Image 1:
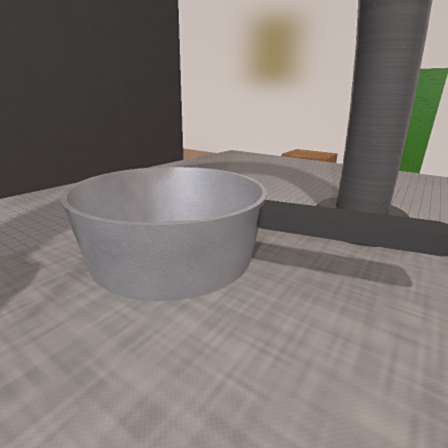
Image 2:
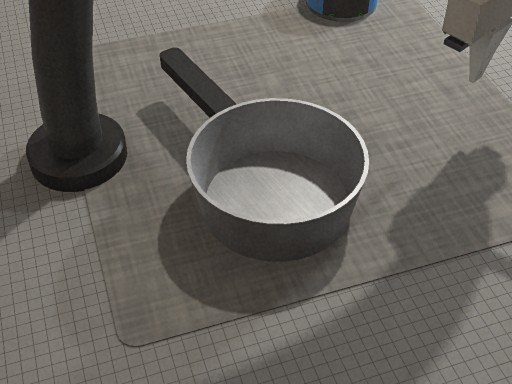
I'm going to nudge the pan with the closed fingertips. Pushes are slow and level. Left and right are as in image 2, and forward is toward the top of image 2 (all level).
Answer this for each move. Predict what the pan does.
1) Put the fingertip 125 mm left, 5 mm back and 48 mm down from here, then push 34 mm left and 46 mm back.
It slides along with almost no turn.
